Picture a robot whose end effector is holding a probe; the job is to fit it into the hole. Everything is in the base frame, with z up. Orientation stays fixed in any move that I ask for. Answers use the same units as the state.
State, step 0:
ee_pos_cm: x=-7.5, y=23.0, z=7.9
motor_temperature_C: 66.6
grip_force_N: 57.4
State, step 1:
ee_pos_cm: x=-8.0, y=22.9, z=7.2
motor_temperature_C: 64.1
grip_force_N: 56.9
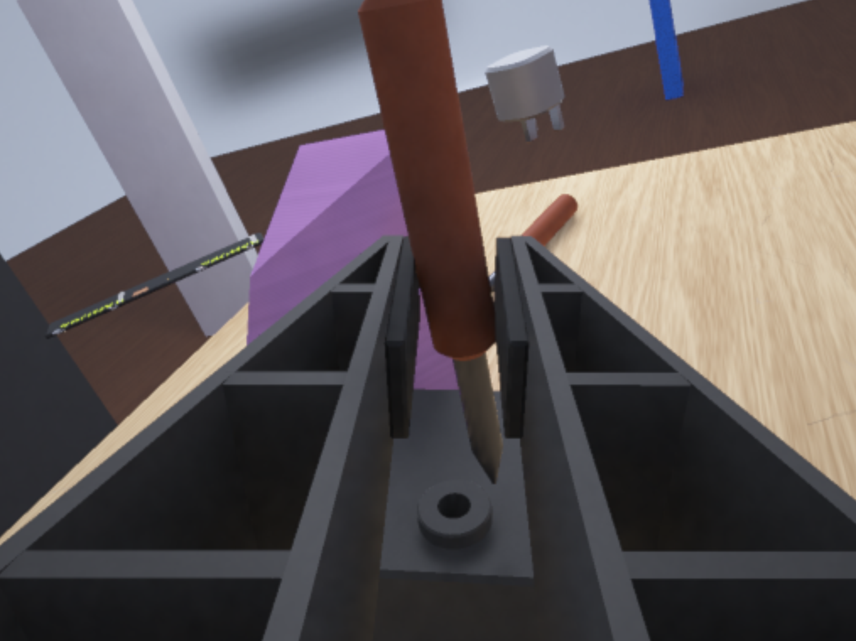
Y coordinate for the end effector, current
22.9 cm

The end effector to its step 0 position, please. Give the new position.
x=-7.5, y=23.0, z=7.9
